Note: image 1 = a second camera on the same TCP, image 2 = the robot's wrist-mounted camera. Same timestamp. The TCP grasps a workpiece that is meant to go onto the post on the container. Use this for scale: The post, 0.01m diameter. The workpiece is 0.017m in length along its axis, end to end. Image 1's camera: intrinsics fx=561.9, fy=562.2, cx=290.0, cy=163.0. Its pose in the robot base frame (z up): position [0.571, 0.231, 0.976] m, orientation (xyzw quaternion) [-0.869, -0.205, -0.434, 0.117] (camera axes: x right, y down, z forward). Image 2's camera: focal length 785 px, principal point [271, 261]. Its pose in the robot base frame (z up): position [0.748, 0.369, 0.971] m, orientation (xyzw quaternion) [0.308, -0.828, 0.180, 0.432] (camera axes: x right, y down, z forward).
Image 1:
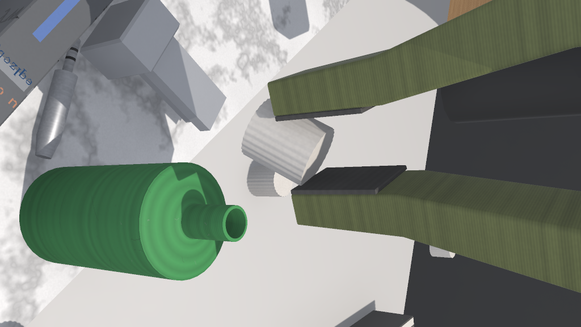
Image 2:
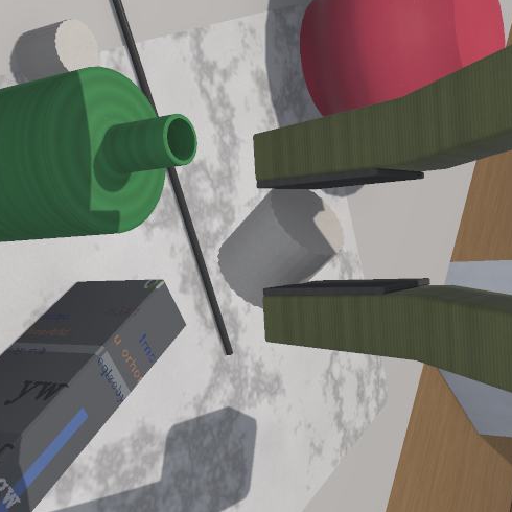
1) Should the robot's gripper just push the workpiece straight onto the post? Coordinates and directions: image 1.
Not yet. Swing the workpiece's rear end 29 degrees toward the top of the picture and 21 degrees toward the viewer, pivoting on its leading end. Shift the workpiece 2.50 cm toward the bottom of the picture and 0.81 cm away from the viewer. Then push it straight on.
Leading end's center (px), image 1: [259, 126]
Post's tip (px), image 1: [235, 223]
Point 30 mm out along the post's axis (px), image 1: [328, 228]
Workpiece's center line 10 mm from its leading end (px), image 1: [294, 145]
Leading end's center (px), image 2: [254, 273]
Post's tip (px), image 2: [181, 139]
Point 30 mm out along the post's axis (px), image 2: [314, 118]
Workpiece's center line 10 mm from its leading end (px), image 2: [285, 240]
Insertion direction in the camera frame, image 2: [-0.83, 0.03, 0.56]
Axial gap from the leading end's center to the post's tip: 1.55 cm
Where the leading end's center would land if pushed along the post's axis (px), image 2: [189, 275]
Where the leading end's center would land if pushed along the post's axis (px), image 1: [213, 130]
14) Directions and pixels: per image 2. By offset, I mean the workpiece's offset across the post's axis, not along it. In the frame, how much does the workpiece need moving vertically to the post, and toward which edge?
26.2 mm, toward the top edge
